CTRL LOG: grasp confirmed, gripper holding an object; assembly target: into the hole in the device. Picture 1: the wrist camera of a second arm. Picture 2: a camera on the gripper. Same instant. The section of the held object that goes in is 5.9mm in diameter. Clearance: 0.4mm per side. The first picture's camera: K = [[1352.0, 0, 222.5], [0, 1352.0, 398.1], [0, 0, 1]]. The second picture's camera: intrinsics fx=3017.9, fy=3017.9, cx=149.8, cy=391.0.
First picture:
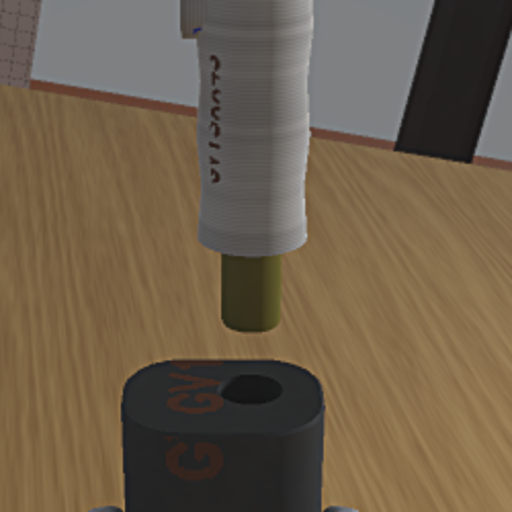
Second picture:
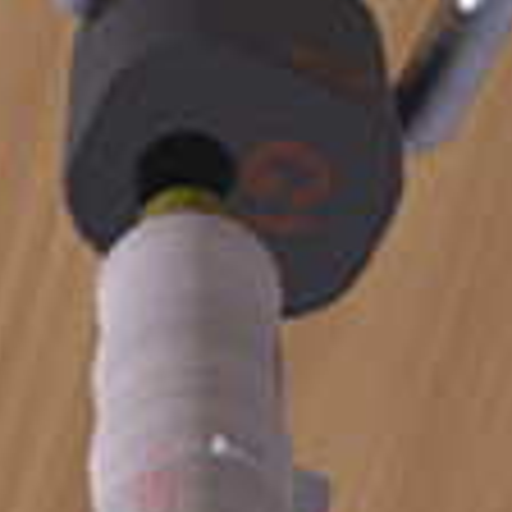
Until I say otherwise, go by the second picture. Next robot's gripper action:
It's lined up and straight, so push it straight in.
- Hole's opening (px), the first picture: (250, 389)
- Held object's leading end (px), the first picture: (251, 321)
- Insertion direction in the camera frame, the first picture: [0.00, 0.88, 0.47]
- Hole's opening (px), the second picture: (186, 180)
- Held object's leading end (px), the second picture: (187, 231)
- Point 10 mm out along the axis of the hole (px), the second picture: (187, 248)
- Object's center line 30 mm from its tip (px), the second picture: (192, 477)
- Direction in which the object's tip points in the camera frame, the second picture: [0.00, -0.47, 0.89]
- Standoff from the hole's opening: 7.6 mm
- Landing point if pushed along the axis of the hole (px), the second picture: (186, 180)
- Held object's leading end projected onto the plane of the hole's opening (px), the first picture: (250, 389)
